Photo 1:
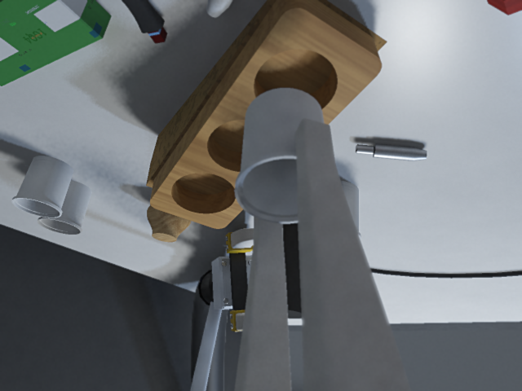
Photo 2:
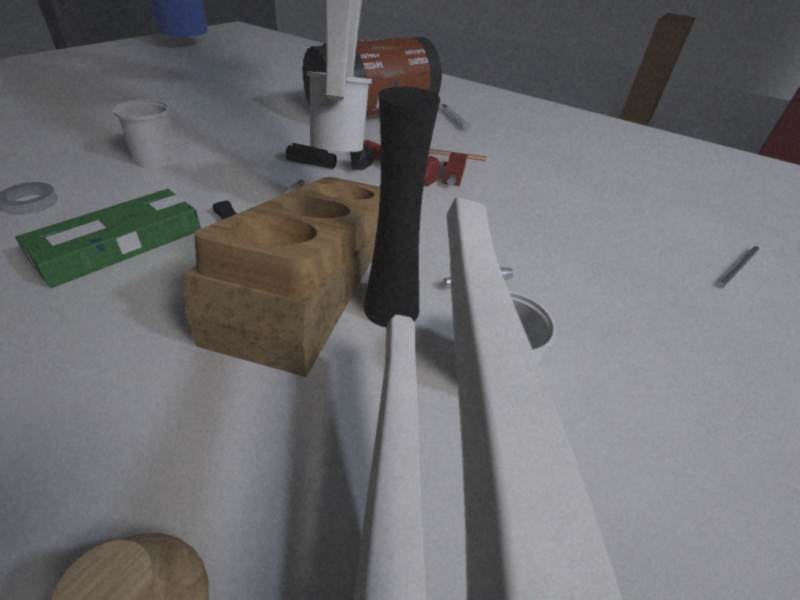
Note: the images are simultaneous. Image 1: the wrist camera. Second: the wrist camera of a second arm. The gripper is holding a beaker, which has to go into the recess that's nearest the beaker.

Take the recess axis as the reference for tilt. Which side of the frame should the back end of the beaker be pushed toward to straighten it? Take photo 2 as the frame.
Right

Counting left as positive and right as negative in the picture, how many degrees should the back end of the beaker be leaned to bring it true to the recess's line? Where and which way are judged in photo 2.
-2°

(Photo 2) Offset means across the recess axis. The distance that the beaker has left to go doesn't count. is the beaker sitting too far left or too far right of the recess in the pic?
too far left

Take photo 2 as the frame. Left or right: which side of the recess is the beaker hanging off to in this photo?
left

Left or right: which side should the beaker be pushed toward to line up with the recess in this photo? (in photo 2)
right

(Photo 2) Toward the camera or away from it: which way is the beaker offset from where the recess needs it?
Away
